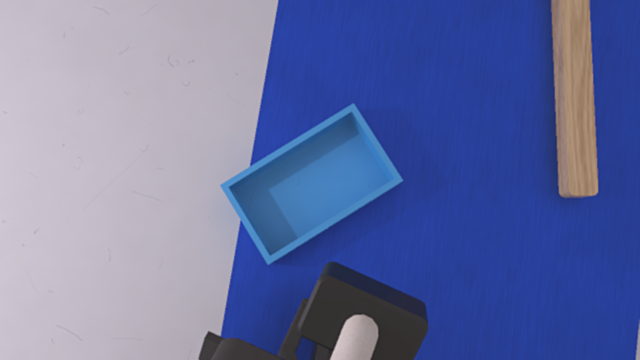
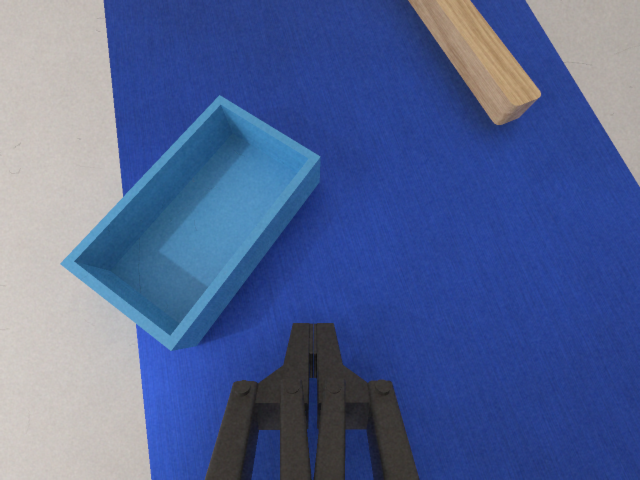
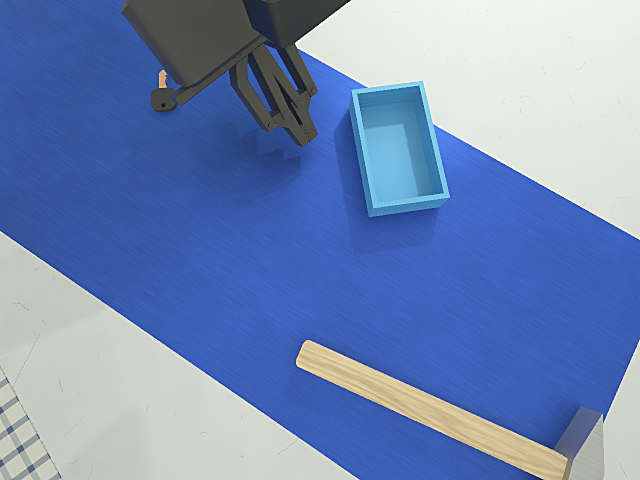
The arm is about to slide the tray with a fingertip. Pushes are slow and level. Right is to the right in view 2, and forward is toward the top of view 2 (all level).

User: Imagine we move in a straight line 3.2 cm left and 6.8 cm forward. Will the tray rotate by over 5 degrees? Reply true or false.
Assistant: true

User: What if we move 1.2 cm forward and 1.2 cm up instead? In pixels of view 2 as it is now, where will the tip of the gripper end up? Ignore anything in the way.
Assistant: (313, 302)

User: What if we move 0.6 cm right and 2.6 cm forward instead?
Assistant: (327, 272)
